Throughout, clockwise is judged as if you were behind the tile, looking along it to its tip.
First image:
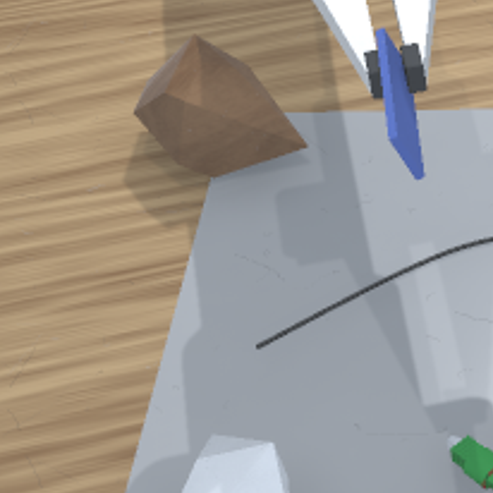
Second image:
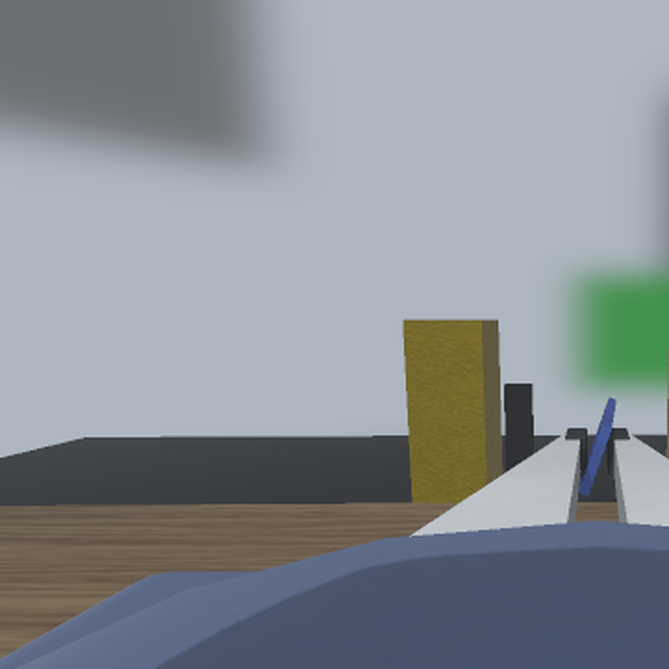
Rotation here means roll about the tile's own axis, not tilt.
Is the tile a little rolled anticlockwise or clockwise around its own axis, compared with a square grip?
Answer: clockwise

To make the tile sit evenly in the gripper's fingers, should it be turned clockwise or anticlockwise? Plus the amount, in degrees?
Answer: anticlockwise, 19°
